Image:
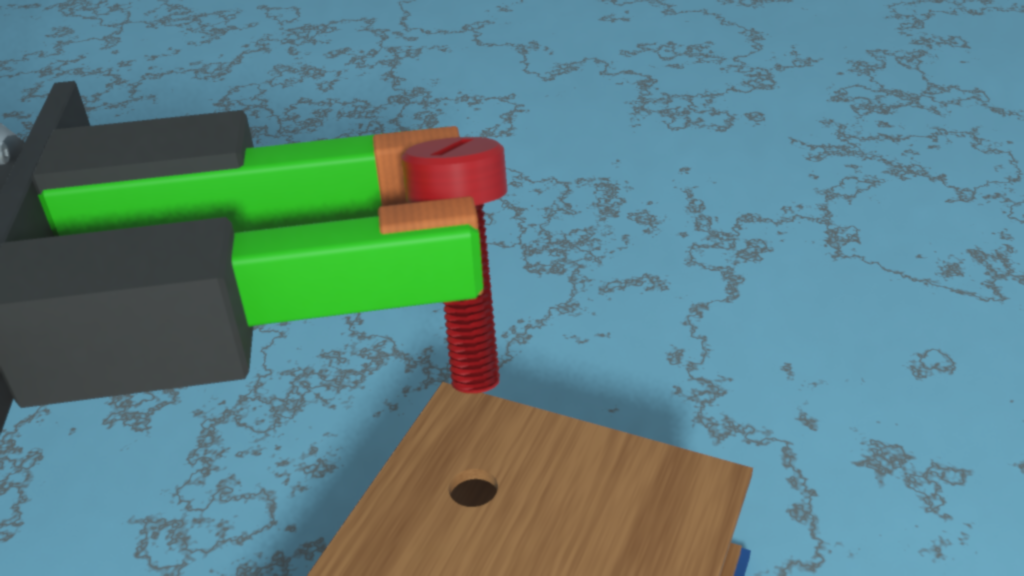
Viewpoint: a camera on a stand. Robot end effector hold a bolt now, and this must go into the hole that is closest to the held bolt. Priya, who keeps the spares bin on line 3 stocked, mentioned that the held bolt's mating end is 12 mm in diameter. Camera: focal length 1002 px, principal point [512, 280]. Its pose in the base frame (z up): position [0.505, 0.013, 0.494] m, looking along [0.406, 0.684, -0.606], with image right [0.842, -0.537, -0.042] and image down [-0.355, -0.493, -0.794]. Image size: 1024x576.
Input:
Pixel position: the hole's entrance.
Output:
[473, 487]
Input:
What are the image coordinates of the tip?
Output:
[475, 383]
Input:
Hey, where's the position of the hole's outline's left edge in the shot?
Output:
[448, 490]
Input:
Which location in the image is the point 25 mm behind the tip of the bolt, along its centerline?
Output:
[466, 285]
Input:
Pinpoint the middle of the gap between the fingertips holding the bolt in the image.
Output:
[469, 206]
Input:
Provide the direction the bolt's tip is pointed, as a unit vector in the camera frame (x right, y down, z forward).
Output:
[0.08, 0.94, 0.34]
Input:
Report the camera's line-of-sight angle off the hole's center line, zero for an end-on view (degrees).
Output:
41°
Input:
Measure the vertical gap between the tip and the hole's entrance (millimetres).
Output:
36.6 mm
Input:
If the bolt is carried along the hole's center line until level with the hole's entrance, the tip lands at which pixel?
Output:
[484, 485]
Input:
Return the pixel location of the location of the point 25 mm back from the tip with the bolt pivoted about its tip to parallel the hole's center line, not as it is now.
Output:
[468, 301]
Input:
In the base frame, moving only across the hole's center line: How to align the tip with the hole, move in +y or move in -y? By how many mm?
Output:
+y, 1.2 mm
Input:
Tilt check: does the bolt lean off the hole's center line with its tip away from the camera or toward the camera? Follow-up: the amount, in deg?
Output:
Toward, 17°
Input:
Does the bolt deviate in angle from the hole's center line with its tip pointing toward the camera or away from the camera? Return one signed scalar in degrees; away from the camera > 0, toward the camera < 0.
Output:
-17
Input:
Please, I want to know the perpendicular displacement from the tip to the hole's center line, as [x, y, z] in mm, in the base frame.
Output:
[-2.8, 1.2, 0.0]
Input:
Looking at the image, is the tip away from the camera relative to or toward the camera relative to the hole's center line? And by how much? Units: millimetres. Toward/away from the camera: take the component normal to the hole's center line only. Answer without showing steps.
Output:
Away, 0.2 mm
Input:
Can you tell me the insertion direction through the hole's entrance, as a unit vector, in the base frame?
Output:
[0.00, 0.00, -1.00]
